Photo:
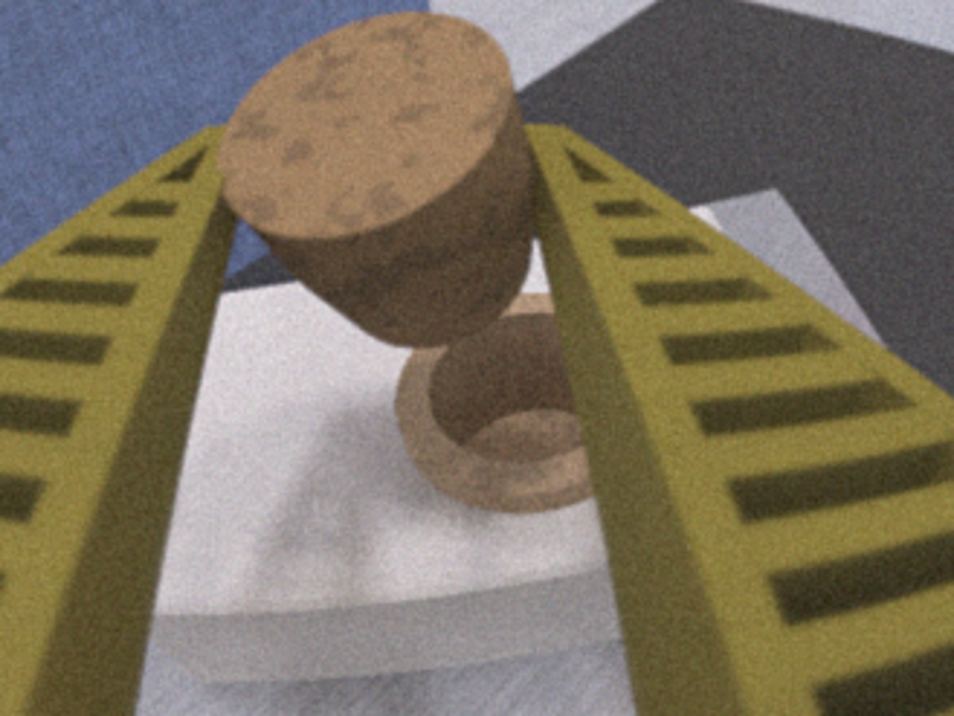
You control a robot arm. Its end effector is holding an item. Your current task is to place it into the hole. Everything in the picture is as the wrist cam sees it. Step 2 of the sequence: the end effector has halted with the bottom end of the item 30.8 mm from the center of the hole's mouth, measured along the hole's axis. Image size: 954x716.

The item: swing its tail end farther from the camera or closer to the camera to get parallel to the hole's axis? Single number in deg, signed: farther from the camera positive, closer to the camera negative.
12
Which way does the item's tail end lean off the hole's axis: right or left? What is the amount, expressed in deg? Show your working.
Leading end at (434, 261)
20 mm back along its center line: (380, 156)
If it were straight, that would be at (406, 127)
The difference has a component of 27.8 px left
At about 9.04 px/mm, that's 27.8 / 9.04 = 3.1 mm
Its tail end leans asin(3.1 / 20) = 9° that way, so its leading end points right
Final answer: Left, 9°
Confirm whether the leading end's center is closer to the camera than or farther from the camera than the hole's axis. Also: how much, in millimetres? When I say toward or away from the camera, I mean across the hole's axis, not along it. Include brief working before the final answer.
Leading end at (434, 261), hole at (526, 381)
Gap along the axis ≈ 30.8 mm
Pushed straight in, it lands at (465, 412)
Its miss has a component of 20.5 px closer to the camera
Scale that way ≈ 4.93 px/mm
Offset = 20.5 / 4.93 = 4.2 mm
Final answer: Closer, 4.2 mm
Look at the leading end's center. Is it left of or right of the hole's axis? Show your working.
Leading end at (434, 261), hole at (526, 381)
Gap along the axis ≈ 30.8 mm
Pushed straight in, it lands at (465, 412)
Its miss has a component of 64.6 px left
Scale that way ≈ 6.52 px/mm
Offset = 64.6 / 6.52 = 9.9 mm
Final answer: Left
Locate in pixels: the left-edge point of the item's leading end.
(341, 286)
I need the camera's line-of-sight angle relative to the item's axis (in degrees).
40°
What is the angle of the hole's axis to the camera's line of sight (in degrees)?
41°
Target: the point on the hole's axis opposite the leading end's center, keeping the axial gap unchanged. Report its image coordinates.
(507, 228)
